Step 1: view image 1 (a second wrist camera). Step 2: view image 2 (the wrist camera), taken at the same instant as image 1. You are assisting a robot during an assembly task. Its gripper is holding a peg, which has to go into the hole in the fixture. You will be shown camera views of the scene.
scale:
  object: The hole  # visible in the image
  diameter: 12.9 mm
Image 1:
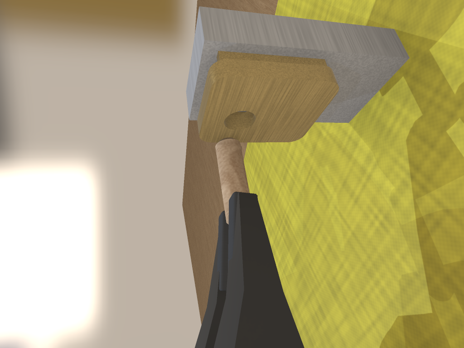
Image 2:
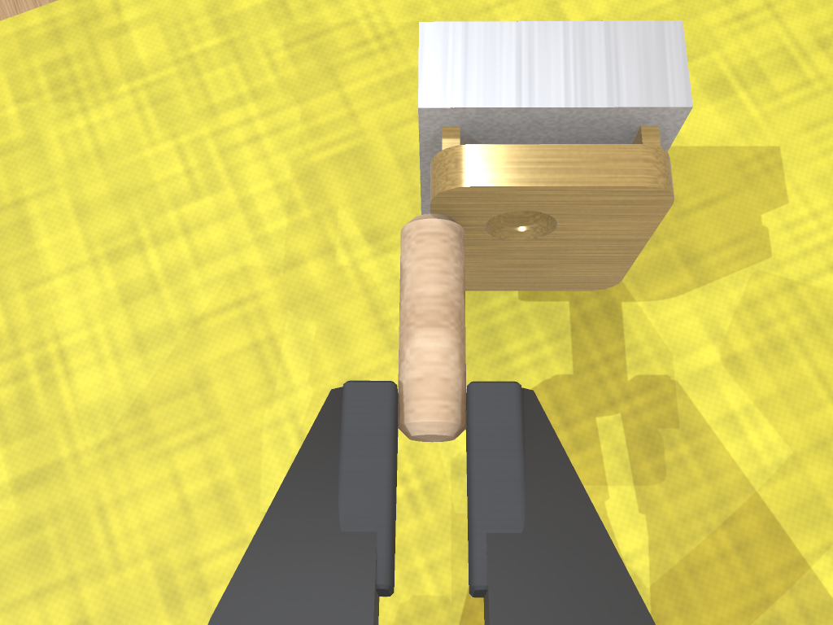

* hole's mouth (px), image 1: [239, 120]
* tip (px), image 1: [227, 142]
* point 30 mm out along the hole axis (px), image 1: [253, 188]
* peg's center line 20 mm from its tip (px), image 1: [234, 182]
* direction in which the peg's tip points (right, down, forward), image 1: [-0.15, -0.89, 0.42]
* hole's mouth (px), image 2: [520, 226]
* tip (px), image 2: [432, 223]
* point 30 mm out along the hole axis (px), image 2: [526, 390]
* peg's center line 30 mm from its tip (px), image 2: [432, 389]
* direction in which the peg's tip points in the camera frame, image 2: [0.01, -0.95, 0.31]
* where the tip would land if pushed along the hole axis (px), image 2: [432, 222]
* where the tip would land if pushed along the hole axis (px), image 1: [227, 141]
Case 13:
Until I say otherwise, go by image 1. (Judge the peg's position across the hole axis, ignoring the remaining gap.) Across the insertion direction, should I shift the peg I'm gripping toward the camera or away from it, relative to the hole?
I should shift it toward the camera.
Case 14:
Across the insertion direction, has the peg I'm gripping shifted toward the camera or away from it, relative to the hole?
It has shifted away from the camera.
